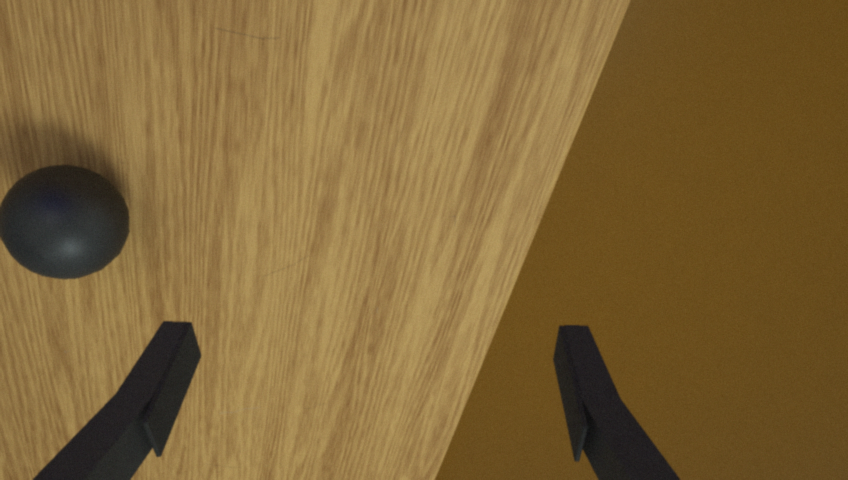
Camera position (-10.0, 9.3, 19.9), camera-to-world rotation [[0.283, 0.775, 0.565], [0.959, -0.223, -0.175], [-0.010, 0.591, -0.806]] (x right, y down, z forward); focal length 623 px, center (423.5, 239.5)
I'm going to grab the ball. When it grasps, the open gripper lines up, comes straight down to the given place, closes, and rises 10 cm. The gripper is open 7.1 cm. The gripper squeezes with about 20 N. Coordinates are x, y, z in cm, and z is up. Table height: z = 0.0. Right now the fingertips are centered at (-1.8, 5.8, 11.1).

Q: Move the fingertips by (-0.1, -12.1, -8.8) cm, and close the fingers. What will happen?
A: It's held firmly, and lifts cleanly.
